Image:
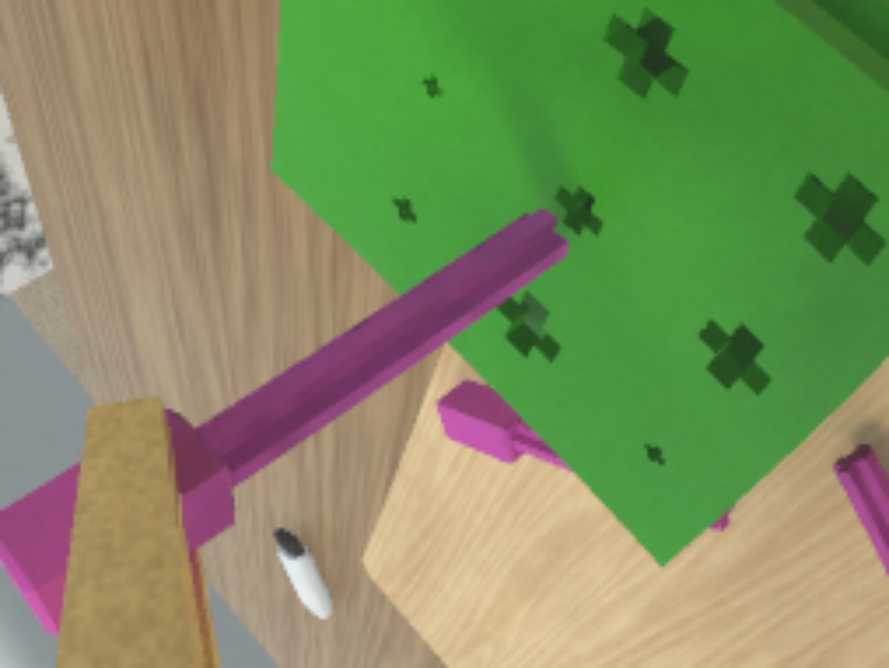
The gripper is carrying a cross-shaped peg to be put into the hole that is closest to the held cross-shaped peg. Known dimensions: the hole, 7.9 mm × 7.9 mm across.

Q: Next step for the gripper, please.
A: Twist the cross-shaped peg 13° clockwise, as seen from its rear end. Move the cross-shaped peg 3.0 mm nearer to the camera. Then push it straight in.
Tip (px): [546, 234]
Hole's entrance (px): [578, 211]
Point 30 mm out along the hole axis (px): [419, 327]
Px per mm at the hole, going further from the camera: 4.8
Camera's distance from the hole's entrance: 13.3 cm
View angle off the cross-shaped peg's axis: 52°
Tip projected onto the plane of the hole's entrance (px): [567, 218]
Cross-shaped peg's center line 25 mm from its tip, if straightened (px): [412, 331]
